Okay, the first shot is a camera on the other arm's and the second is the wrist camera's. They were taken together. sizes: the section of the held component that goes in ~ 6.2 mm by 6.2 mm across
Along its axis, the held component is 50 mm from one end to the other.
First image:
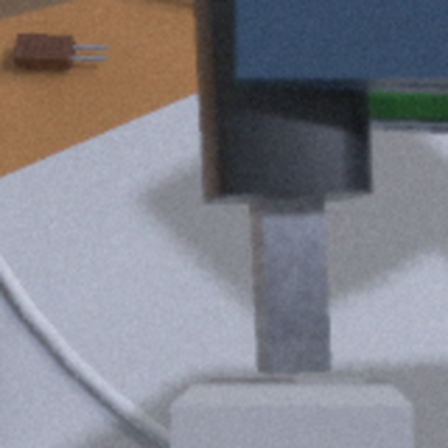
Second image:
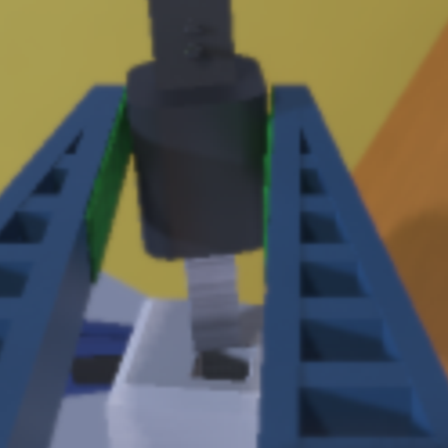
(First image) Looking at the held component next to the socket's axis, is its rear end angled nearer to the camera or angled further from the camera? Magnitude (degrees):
Nearer, 2°
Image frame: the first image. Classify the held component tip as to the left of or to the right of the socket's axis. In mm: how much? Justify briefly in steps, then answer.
Leading end at (293, 371), socket at (330, 380)
Gap along the axis ≈ 1.0 mm
Pushed straight in, it lands at (293, 381)
Its miss has a component of 36.2 px to the left
Scale that way ≈ 10.04 px/mm
Offset = 36.2 / 10.04 = 3.6 mm
Answer: Left, 3.6 mm
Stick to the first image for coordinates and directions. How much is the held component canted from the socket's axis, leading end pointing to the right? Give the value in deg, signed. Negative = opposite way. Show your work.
Leading end at (293, 371)
20 mm back along its center line: (285, 165)
If it were straight, that would be at (293, 166)
The difference has a component of 8.1 px to the left
At about 10.26 px/mm, that's 8.1 / 10.26 = 0.8 mm
Its rear end leans asin(0.8 / 20) = 2° that way, so its leading end points to the right
Answer: 2
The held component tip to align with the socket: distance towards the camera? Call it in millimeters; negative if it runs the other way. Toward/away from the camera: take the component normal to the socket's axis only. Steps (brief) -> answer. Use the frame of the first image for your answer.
The first image: leading end at (293, 371), socket at (330, 380)
The second image: leading end at (215, 336), socket at (223, 360)
Let g be the gap along the axis, d the offset away from the first image's camera, and s the offset to the right in the first image
s ≈ -3.6 mm
In the first image it looks 0.9 mm out along the axis: 1.0 g + 0.03 d = 0.9
In the second image it looks -1.0 mm across the axis (right is positive): 0.99 d - 0.16 s = -1.0
Solving: g = 0.9 mm, d = -1.6 mm
Answer: -1.6
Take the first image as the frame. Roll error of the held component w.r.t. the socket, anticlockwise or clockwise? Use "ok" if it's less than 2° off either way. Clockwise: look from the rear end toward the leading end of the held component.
Anticlockwise
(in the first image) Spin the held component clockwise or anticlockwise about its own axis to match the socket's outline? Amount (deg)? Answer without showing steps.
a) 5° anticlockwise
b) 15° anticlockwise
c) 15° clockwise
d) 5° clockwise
c
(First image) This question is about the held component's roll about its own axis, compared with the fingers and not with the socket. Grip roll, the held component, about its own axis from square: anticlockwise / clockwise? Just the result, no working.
Anticlockwise
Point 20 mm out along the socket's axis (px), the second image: (218, 230)
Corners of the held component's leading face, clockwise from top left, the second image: (190, 326), (236, 321), (241, 347), (193, 353)
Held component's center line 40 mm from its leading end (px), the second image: (193, 56)
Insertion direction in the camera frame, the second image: [0.00, 0.89, 0.45]
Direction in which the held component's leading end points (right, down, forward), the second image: [0.03, 0.91, 0.41]
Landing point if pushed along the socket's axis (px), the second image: (215, 342)
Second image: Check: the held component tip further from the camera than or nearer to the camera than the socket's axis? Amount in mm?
Further, 3.8 mm
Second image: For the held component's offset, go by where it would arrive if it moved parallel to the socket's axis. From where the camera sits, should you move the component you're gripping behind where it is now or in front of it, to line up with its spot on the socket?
In front
